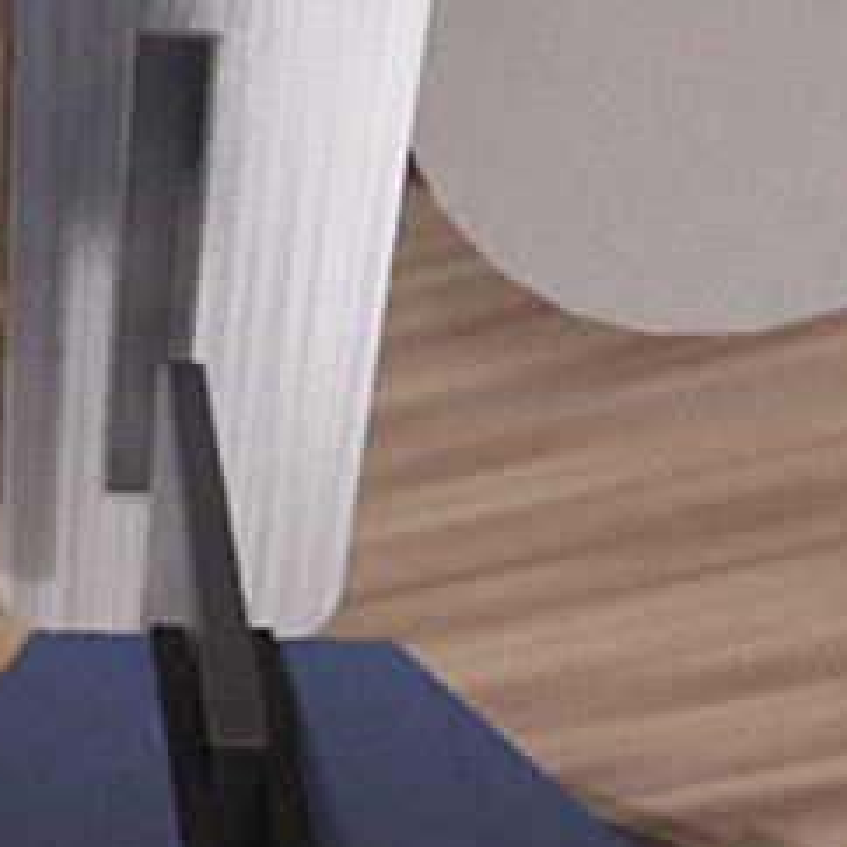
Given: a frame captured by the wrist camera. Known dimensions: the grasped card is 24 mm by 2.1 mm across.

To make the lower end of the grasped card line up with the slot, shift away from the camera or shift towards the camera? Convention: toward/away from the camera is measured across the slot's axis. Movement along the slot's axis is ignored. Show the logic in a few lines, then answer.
Leading end at (163, 575), slot at (156, 285)
Gap along the axis ≈ 15.6 mm
Pushed straight in, it lands at (149, 452)
Its miss has a component of 164.8 px away from the camera
Scale that way ≈ 16.51 px/mm
Offset = 164.8 / 16.51 = 10.0 mm
=> Towards

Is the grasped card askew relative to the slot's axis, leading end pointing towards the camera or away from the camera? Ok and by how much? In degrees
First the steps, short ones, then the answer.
If it were straight, the grasped card would be seen about 28° from end-on
It's seen about 30° from end-on
Its back end leans 30 - 28 = 2° away from the camera, so its leading end points towards the camera
=> Towards, 2°

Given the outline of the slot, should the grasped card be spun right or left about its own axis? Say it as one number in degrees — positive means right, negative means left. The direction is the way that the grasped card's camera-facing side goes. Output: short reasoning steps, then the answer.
Across its leading end, its midline runs from (143, 575) to (183, 576)
Matched to the slot, that would run from (143, 575) to (183, 576)
So it's rolled about 0°
=> 0

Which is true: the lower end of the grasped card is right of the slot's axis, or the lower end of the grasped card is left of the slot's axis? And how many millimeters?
Left, 1.6 mm

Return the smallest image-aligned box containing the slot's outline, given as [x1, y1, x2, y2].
[107, 37, 213, 498]

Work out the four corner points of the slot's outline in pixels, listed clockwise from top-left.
(135, 37), (213, 39), (173, 498), (107, 495)

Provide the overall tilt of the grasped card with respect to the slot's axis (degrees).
2°
